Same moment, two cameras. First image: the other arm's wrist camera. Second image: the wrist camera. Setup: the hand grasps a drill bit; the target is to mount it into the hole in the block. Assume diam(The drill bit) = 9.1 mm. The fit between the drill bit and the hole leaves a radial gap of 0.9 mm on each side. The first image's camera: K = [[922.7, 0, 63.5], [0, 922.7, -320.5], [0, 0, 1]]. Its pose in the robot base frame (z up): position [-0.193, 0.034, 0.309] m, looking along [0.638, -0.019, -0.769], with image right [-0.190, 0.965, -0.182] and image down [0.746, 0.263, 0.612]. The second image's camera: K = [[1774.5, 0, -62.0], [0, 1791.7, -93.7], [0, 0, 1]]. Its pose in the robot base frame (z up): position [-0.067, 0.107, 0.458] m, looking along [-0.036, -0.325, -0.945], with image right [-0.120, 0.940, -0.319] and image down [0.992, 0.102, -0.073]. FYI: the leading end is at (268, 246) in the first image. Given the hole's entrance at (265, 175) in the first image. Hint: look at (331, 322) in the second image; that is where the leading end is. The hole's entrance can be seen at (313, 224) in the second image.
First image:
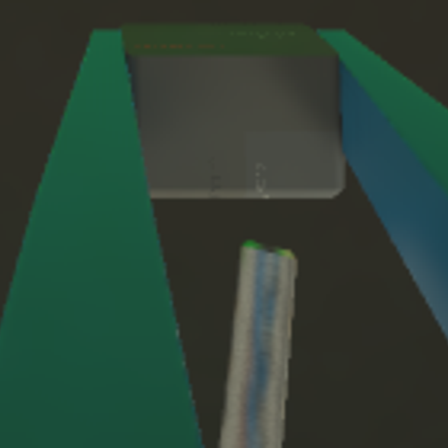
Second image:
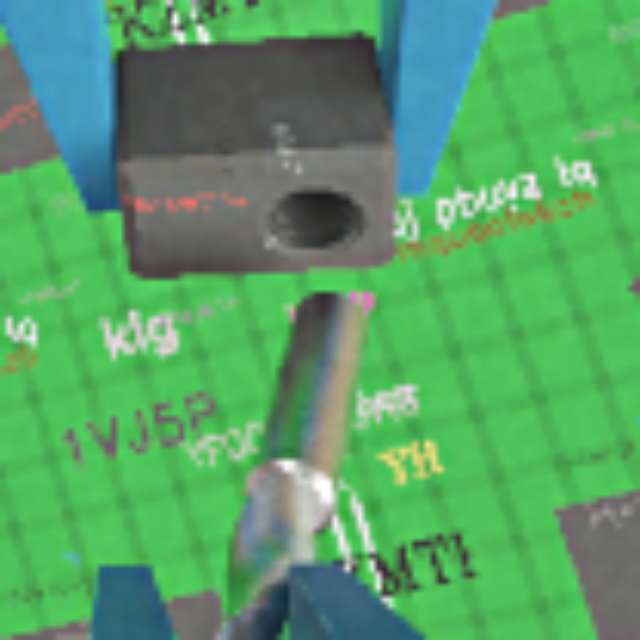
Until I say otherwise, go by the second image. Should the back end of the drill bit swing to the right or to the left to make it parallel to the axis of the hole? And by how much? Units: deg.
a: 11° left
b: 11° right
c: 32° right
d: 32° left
b
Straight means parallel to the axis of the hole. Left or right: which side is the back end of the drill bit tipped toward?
Left
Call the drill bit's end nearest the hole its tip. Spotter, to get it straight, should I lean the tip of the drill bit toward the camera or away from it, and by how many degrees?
Toward the camera, 23°
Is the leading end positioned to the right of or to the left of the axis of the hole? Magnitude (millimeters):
right, 0.6 mm
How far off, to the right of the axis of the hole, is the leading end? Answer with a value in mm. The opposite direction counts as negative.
0.6
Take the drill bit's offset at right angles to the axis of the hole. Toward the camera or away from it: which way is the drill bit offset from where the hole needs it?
Away
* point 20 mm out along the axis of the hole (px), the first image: (269, 307)
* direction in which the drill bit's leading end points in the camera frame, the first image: [0.21, -0.84, 0.49]
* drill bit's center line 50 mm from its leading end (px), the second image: (267, 594)
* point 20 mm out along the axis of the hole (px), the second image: (332, 360)
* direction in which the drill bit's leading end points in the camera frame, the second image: [0.32, -0.29, 0.90]
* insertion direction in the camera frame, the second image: [0.06, -0.62, 0.78]
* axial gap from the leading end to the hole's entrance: 12.2 mm
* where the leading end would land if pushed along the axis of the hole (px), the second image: (320, 241)
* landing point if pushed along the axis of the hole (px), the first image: (266, 167)
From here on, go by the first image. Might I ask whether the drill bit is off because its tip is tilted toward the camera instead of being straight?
No
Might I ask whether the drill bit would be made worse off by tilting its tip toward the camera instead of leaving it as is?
No
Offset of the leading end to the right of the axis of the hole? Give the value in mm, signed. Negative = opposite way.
0.2
